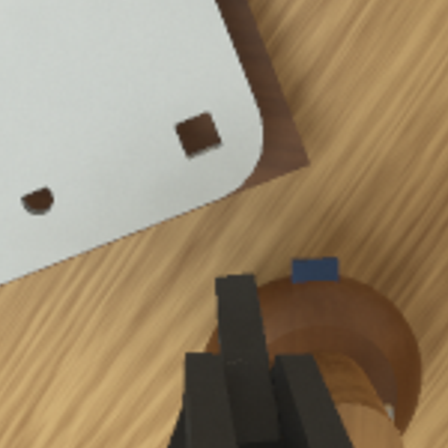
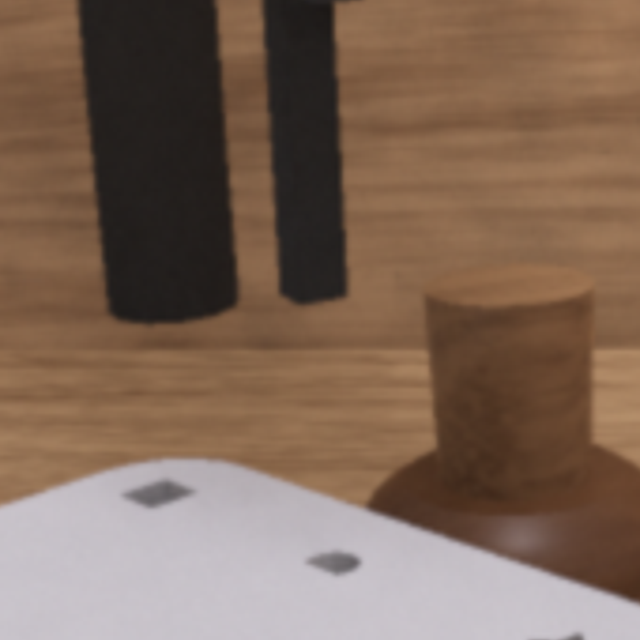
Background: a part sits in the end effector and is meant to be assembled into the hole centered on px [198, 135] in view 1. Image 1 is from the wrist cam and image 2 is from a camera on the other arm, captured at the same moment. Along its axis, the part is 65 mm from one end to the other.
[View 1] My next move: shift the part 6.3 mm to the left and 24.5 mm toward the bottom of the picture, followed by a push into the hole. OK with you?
Not yet. That move goes the wrong way. Tilt the part's tail end 2 degrees to the right, pivoting on its tip. Roll it 16 degrees anticlockwise, as seen from its tail end. Shift the part 6.3 mm to the left and 24.5 mm toward the top of the picture. Then push it straight in.
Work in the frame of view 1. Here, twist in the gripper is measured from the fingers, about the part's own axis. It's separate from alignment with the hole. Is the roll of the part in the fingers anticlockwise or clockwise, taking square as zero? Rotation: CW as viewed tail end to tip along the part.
anticlockwise
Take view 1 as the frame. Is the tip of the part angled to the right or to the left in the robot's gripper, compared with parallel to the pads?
right
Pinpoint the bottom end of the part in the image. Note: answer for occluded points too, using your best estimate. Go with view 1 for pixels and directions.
(236, 293)
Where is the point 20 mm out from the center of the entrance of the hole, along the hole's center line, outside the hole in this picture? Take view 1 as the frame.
(203, 156)
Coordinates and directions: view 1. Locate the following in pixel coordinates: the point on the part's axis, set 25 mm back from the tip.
(242, 345)
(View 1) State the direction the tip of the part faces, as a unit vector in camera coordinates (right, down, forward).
[0.07, -0.26, 0.96]
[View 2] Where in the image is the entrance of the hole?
(158, 493)
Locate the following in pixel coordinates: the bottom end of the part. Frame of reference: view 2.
(313, 295)
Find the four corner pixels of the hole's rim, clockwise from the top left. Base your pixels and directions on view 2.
(118, 495), (165, 478), (199, 492), (151, 509)
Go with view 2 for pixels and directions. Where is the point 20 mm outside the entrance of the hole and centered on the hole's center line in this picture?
(141, 342)
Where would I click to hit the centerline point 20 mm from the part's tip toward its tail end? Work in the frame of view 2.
(305, 144)
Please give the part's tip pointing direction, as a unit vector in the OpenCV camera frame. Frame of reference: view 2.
[0.05, 0.95, 0.32]
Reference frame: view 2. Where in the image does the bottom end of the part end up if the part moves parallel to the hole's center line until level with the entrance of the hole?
(325, 446)
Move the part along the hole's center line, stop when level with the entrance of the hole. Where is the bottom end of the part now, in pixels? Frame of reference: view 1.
(228, 259)
